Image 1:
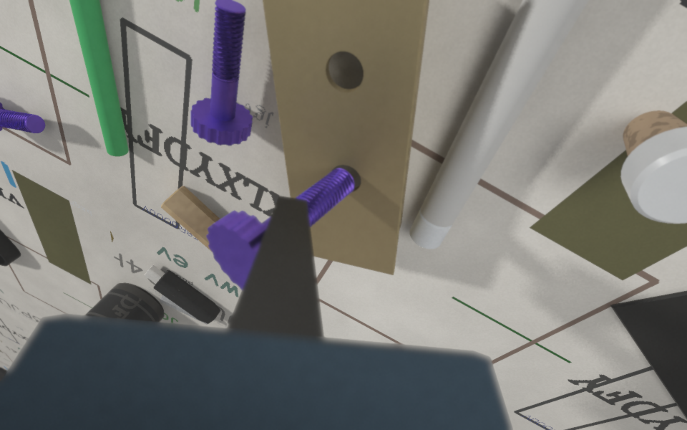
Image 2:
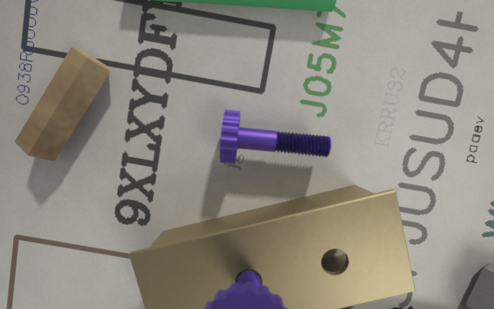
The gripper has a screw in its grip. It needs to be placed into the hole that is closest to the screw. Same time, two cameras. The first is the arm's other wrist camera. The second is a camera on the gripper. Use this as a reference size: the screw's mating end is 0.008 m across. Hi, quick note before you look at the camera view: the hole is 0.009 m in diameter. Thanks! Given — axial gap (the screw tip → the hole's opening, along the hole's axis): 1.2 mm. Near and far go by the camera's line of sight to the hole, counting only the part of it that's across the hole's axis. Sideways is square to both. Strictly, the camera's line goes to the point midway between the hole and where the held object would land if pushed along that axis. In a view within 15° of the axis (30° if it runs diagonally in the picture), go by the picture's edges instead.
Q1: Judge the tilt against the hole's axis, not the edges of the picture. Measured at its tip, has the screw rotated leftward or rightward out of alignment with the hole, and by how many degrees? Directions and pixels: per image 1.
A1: Rightward, 15°

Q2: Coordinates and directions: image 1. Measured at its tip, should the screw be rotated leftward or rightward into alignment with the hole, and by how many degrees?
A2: Leftward, 15°

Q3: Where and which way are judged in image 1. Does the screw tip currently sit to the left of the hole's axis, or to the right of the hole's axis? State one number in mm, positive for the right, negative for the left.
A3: 0
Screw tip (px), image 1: (343,180)
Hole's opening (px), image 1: (345,178)
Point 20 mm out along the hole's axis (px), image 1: (319,224)
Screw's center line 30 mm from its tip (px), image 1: (267,240)
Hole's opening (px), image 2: (248,282)
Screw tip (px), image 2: (249,283)
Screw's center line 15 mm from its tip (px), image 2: (248,300)
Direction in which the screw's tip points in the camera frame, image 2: [0.03, 0.19, 0.98]
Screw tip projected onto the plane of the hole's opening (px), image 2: (249,281)
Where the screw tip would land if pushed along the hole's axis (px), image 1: (344,178)
